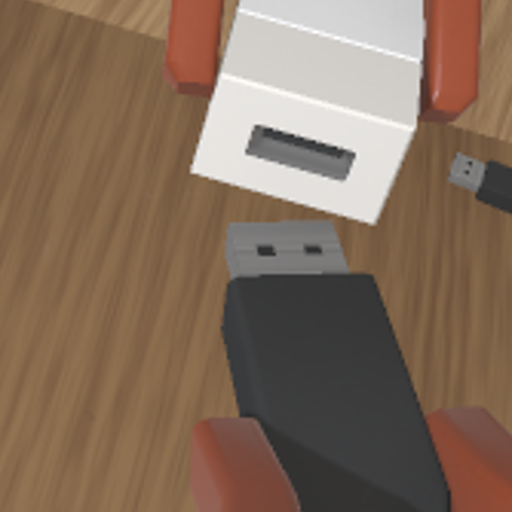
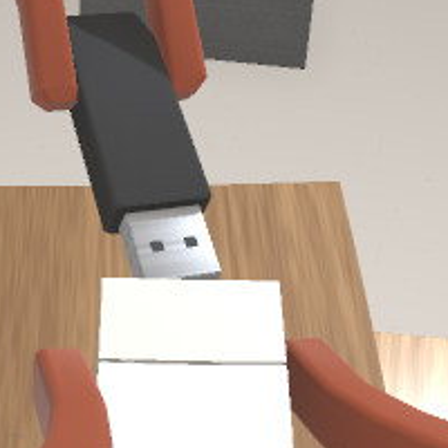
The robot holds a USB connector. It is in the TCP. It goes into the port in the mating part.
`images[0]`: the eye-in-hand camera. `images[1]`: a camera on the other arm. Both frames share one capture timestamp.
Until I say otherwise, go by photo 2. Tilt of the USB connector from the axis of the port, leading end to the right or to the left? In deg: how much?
Right, 14 deg
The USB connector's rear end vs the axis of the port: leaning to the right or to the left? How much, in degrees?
Left, 14 deg
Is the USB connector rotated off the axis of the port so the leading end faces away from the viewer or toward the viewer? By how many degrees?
Away, 12 deg
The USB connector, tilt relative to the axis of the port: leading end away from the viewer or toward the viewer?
Away
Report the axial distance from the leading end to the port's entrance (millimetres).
8.9 mm
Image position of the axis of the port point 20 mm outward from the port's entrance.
(182, 203)
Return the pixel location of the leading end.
(180, 285)
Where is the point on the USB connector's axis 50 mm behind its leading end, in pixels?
(98, 29)
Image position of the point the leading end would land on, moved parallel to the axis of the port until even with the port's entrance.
(181, 335)
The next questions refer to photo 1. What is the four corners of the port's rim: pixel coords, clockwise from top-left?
(254, 123), (356, 152), (345, 182), (244, 153)
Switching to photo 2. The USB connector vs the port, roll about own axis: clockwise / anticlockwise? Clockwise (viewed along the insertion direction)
Anticlockwise
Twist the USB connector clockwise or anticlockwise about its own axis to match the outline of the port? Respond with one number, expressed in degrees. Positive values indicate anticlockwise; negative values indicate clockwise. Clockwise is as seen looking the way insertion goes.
-8
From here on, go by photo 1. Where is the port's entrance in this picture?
(300, 153)
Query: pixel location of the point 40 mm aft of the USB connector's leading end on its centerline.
(349, 488)
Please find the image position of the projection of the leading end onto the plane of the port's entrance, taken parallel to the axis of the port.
(288, 186)
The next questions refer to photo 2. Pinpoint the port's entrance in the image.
(185, 312)
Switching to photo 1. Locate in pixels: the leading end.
(278, 236)
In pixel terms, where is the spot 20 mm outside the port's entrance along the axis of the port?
(276, 271)
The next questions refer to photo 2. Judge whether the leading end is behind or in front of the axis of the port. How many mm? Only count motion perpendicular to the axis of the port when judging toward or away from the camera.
Behind, 5.3 mm
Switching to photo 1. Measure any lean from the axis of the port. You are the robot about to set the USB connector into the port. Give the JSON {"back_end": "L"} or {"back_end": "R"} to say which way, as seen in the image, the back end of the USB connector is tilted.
{"back_end": "R"}
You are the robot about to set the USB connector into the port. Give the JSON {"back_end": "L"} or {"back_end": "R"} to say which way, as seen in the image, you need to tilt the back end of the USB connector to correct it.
{"back_end": "L"}
